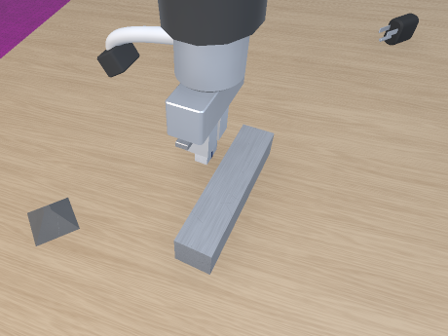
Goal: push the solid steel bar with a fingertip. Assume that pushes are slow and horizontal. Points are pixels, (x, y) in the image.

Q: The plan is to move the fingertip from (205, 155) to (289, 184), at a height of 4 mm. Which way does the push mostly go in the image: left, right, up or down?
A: right

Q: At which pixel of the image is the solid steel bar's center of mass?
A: (228, 190)

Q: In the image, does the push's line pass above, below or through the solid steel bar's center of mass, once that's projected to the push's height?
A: Above it

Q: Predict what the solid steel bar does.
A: It slides, and turns clockwise by about 50° (seen from above).
